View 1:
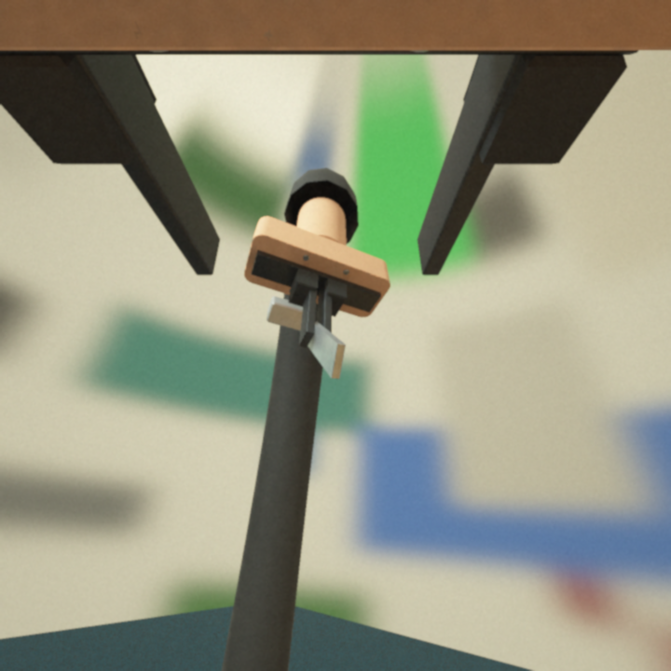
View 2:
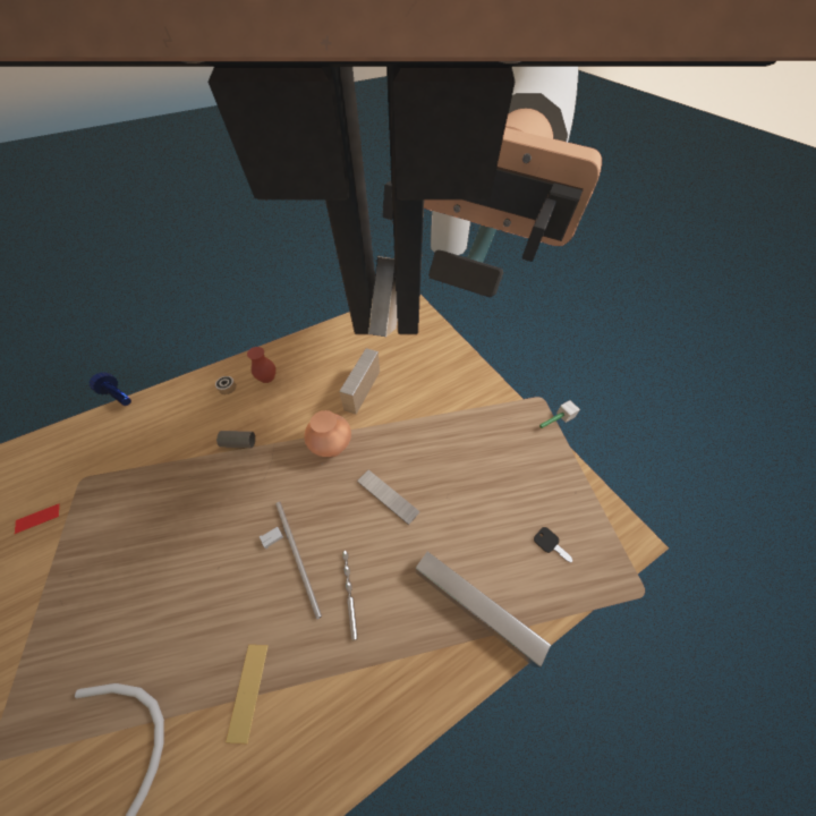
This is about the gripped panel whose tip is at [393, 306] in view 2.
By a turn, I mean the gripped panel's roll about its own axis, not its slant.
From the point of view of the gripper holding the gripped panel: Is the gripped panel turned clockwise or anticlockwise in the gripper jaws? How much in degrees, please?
clockwise, 8°
